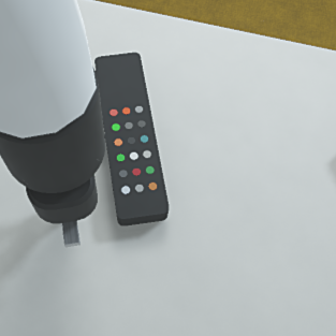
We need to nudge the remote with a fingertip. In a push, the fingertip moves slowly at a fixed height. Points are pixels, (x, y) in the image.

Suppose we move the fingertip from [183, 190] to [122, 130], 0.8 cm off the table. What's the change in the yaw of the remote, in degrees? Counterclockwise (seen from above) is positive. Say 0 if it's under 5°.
-8
